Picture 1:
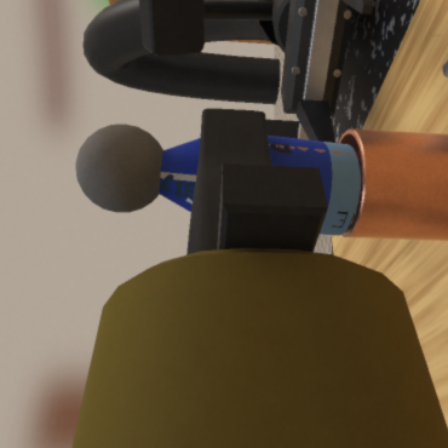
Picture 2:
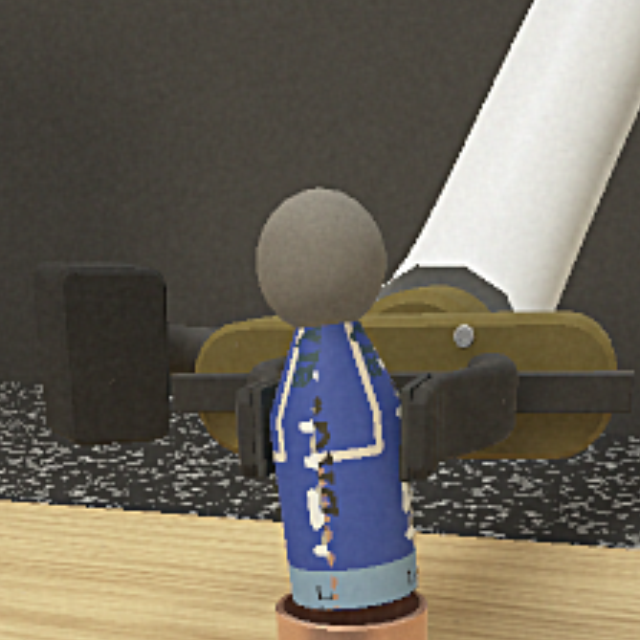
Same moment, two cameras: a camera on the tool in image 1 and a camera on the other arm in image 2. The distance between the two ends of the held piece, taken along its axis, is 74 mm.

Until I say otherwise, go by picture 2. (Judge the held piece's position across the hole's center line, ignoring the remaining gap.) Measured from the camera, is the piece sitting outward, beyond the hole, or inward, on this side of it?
Outward
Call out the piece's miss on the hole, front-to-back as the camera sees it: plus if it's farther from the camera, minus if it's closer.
+2.5 mm
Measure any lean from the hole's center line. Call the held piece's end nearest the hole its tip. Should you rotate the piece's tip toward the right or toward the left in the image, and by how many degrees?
Toward the left, 5°
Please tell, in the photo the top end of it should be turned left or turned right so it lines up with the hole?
right
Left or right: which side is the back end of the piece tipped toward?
Left
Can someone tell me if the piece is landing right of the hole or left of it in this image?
It's landing right of it.
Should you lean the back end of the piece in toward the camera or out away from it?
toward
